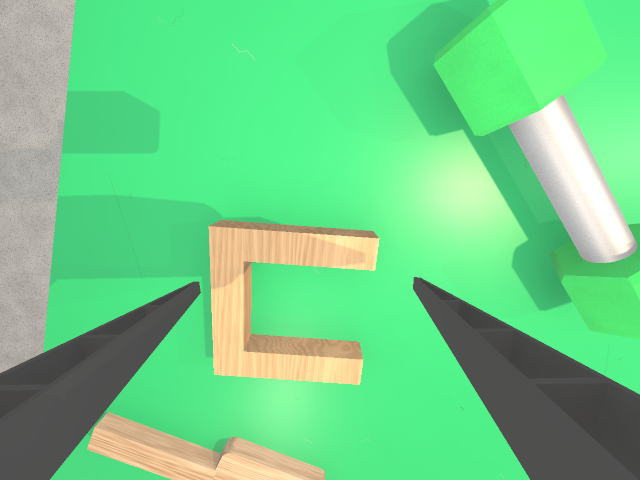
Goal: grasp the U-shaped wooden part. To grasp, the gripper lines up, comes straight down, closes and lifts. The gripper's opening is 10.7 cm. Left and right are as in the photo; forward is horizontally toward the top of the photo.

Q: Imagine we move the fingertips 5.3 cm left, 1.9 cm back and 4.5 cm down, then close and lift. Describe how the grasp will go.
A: It's held firmly, and lifts cleanly.

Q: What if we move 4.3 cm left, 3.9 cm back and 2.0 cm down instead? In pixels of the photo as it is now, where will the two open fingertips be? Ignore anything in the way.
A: (152, 331) and (326, 328)

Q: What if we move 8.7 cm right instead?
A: (372, 288) and (590, 283)
